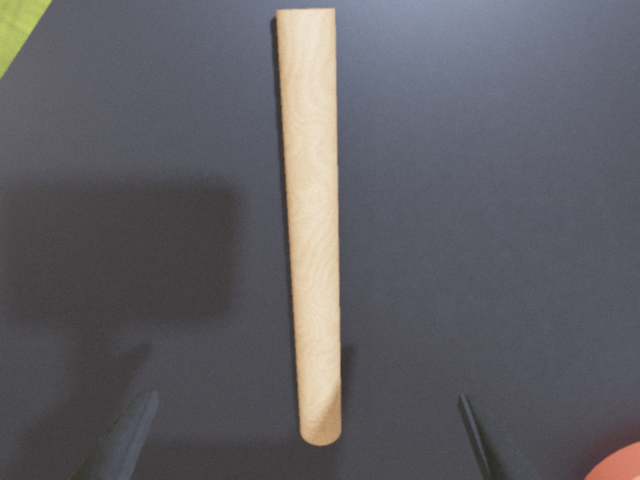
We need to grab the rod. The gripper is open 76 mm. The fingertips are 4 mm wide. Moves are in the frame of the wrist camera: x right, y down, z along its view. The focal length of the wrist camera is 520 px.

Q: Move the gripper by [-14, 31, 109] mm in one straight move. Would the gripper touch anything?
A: No.

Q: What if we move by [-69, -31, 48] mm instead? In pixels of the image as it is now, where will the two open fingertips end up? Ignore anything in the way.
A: [3, 265] and [223, 268]

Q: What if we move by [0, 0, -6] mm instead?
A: [150, 404] and [465, 407]
